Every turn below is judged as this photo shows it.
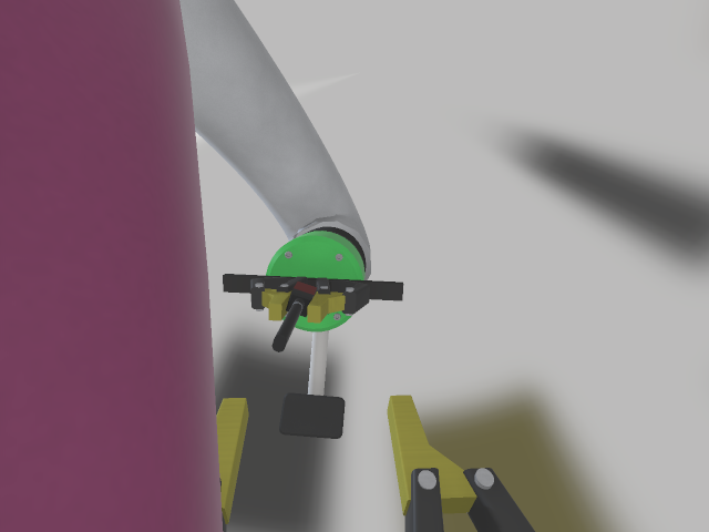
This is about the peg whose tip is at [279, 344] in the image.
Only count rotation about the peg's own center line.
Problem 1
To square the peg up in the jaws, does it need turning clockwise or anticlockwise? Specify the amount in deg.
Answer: 17° anticlockwise
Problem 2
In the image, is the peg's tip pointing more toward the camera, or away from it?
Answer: toward
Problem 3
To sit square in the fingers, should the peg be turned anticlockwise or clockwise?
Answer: anticlockwise
